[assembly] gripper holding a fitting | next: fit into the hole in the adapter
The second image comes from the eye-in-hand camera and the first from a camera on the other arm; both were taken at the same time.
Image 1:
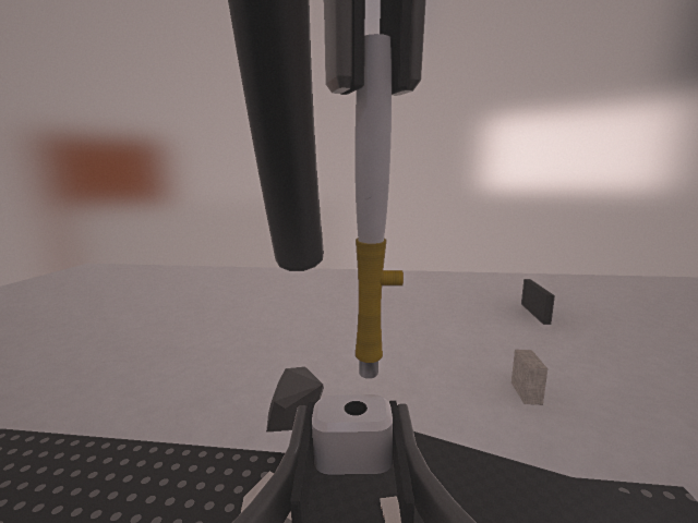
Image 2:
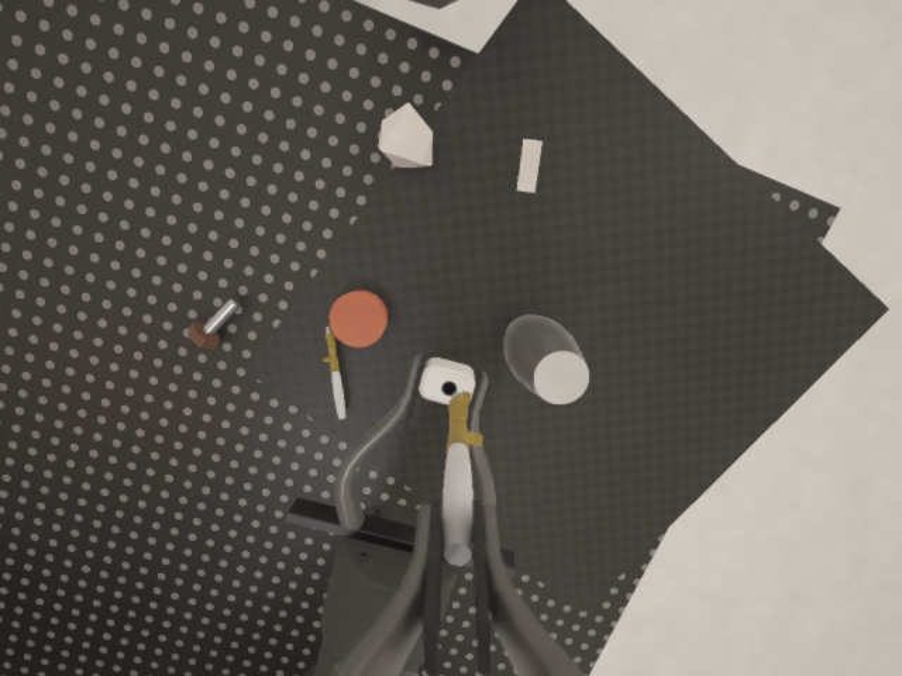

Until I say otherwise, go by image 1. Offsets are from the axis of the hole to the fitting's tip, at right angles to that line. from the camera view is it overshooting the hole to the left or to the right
to the right

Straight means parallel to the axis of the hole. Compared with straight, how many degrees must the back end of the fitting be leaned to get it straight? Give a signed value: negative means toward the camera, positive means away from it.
+6.0°

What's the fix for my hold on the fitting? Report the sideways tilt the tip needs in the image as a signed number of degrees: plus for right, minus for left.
1.8°
